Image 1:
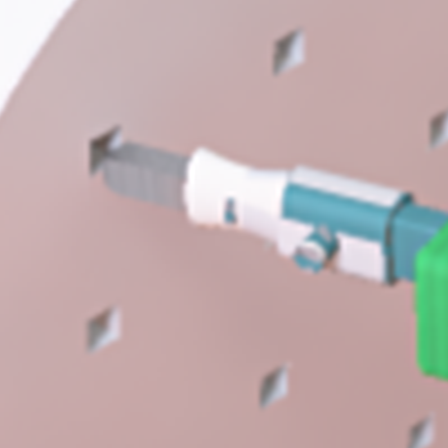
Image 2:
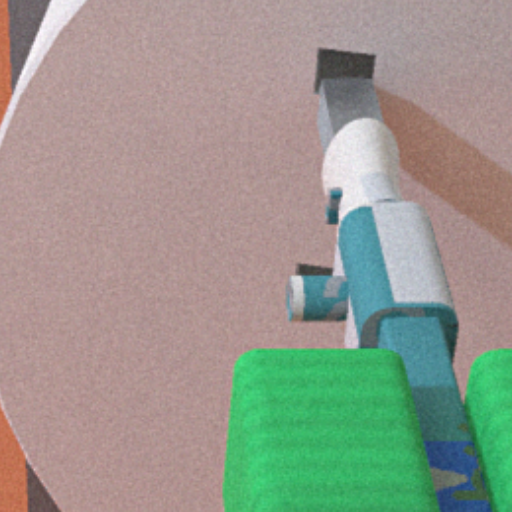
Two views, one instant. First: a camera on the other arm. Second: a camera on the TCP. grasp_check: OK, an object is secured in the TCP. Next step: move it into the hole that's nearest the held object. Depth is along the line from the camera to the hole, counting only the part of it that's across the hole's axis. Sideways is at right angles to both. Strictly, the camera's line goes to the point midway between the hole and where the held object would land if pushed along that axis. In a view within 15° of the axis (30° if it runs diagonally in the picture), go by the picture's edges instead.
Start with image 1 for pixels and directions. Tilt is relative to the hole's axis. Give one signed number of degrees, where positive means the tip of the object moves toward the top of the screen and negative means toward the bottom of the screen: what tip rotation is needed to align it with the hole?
14.3
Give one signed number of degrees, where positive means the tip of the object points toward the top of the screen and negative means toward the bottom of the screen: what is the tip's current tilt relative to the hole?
-14.3
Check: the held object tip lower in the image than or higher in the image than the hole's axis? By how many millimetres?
lower, 0.9 mm
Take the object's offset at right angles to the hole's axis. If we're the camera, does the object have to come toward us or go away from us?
toward us
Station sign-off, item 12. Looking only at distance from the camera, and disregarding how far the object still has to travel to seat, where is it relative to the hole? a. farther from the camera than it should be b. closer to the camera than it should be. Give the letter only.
a
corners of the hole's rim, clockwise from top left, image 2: (318,47), (376,54), (370,101), (313,93)
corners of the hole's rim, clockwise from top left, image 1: (89,141), (121,124), (120,160), (89,177)
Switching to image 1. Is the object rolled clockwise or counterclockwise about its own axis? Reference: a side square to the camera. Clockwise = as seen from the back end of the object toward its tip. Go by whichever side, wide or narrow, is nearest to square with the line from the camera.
counterclockwise
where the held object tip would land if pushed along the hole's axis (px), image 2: (343,88)
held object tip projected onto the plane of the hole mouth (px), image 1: (105,161)
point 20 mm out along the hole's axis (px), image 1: (257,241)
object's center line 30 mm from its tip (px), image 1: (389,236)
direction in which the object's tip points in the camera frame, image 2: [-0.01, -0.64, 0.77]
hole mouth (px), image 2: (344,74)
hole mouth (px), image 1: (105,151)
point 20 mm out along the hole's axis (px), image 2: (305,252)
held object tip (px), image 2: (342,93)
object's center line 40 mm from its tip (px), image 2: (429,453)
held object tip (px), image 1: (109,164)
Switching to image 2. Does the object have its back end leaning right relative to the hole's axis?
yes
